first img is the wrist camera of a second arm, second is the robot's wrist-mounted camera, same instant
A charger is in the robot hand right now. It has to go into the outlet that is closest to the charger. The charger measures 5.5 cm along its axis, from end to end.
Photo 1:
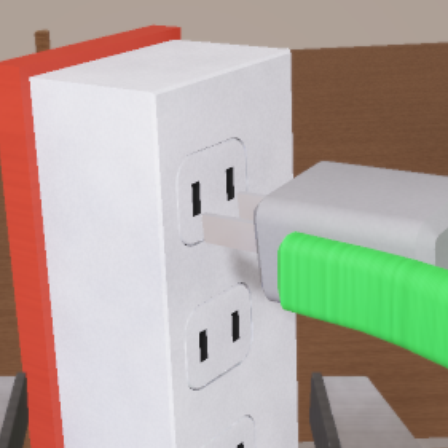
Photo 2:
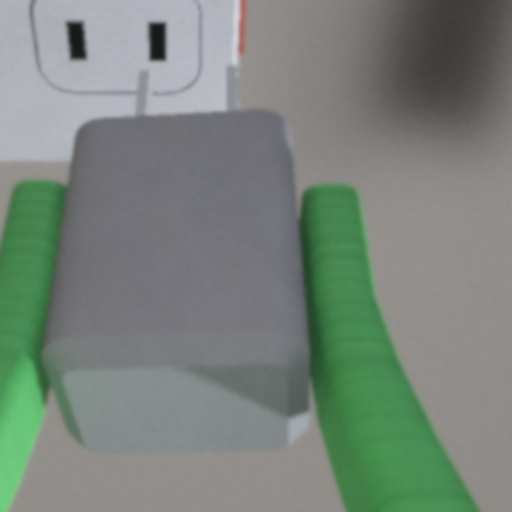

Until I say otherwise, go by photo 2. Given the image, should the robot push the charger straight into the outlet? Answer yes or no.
No. Turn the charger 5° clockwise, as seen from its rear end. Shift the charger 1.1 cm to the left and 0.2 cm away from the viewer. Then slide it straight in.

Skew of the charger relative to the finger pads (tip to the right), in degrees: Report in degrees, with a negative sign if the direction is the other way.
0

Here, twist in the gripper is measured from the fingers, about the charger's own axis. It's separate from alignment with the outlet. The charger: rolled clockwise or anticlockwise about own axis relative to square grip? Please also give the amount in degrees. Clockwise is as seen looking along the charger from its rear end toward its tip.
5° anticlockwise

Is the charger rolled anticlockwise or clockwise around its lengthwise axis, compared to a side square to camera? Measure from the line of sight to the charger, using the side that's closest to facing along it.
Anticlockwise
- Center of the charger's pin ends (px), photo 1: [221, 216]
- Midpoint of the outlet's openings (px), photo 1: [213, 191]
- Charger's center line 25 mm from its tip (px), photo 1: [323, 233]
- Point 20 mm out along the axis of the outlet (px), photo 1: [288, 205]
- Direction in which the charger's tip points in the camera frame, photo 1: [-0.77, -0.13, 0.62]
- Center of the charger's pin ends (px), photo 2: [189, 82]
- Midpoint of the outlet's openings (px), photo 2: [117, 41]
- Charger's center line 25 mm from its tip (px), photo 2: [185, 206]
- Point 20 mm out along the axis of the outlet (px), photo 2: [106, 125]
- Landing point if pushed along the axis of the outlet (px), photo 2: [190, 39]
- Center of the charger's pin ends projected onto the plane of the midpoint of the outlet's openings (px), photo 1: [181, 207]

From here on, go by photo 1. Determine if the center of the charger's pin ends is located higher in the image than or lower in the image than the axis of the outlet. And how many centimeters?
0.5 cm lower

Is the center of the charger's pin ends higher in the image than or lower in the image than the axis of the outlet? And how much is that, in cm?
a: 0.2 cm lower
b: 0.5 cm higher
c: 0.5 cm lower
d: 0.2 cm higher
c
